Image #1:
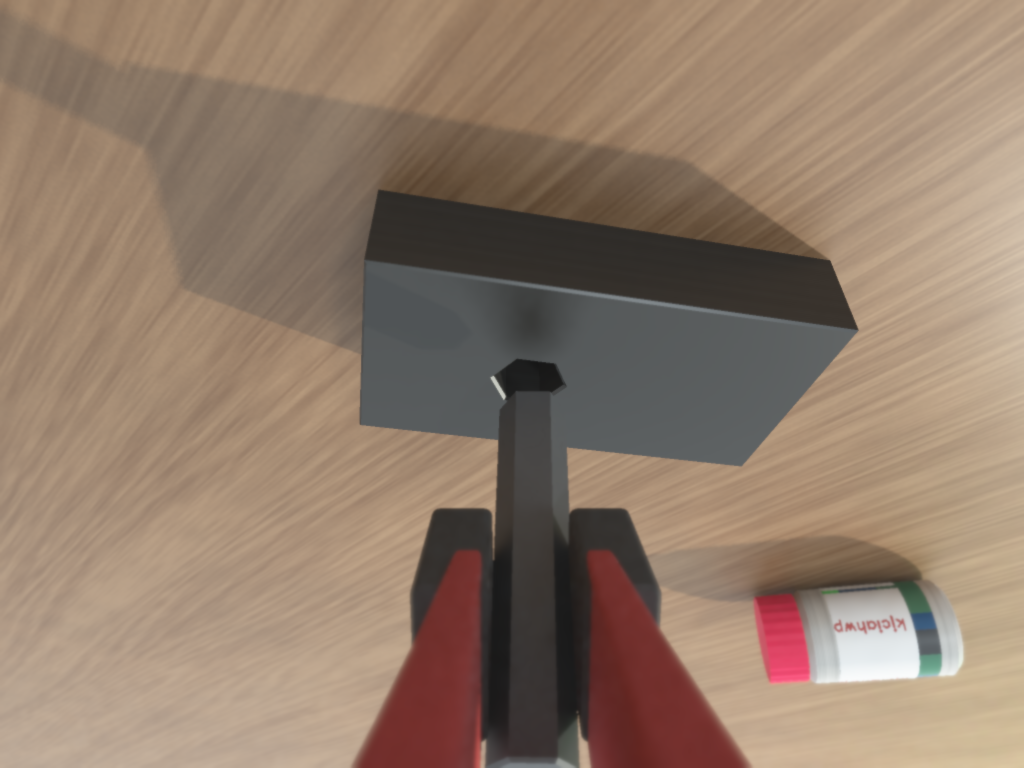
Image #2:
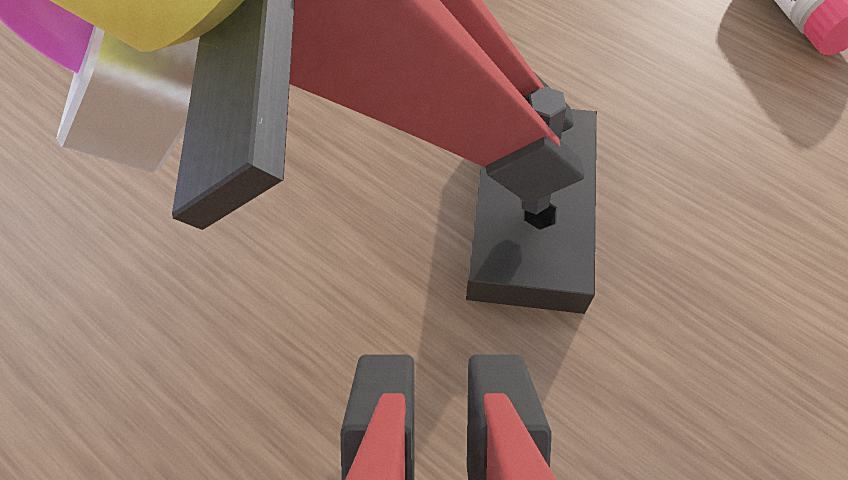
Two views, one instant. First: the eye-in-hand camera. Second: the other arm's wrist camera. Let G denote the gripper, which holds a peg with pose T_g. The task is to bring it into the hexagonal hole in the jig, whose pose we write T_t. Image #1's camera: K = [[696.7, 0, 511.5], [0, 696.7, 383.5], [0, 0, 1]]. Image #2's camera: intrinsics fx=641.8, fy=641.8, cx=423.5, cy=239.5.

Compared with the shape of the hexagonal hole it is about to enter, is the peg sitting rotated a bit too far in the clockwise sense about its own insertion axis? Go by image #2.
No

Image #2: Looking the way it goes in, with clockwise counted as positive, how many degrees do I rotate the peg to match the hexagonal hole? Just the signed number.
+10.7

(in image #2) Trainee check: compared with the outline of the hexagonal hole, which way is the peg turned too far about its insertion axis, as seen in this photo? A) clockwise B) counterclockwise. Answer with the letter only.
B

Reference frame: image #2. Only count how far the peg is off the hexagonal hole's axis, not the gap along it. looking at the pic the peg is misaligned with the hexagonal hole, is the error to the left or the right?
to the left

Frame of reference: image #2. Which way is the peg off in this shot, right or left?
It's off to the left.

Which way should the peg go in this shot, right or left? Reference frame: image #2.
It should go right.

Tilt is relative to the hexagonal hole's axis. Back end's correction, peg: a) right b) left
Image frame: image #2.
a

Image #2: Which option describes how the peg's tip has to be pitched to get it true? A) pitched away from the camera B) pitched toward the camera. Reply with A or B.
B
